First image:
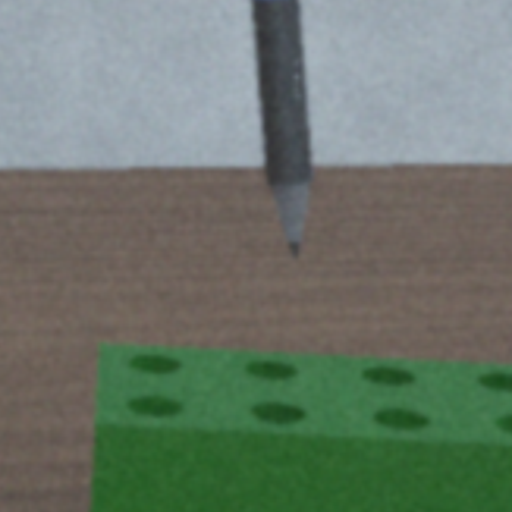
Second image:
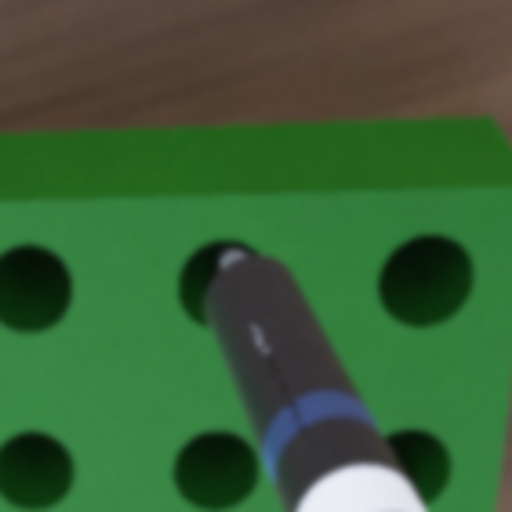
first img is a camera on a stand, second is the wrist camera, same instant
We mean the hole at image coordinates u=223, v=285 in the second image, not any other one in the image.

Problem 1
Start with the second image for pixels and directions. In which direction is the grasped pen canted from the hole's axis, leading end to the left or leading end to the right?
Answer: Left
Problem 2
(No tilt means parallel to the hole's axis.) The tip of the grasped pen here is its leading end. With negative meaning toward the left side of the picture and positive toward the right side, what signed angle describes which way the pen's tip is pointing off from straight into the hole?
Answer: -9.0°
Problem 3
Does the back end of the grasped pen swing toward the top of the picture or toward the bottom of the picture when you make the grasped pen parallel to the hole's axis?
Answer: Up
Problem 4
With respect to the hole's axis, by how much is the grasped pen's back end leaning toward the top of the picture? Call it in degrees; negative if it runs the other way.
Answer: -3.2
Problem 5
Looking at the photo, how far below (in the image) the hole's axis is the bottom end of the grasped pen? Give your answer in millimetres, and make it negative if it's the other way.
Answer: -12.6
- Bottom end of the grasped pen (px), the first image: (295, 258)
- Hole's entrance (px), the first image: (278, 412)
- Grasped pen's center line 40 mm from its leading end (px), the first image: (278, 39)
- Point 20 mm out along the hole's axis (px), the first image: (286, 314)
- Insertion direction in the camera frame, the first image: [-0.06, 0.93, 0.35]
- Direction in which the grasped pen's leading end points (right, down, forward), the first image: [0.09, 0.95, 0.29]
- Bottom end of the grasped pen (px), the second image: (229, 253)
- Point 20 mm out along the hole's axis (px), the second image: (222, 333)
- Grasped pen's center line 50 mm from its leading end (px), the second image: (325, 457)
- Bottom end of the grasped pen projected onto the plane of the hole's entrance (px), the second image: (229, 177)
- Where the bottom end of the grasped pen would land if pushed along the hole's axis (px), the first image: (280, 437)
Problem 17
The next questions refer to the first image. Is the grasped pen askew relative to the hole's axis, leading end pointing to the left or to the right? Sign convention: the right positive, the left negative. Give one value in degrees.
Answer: 9.0
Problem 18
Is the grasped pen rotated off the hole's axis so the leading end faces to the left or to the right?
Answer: Right
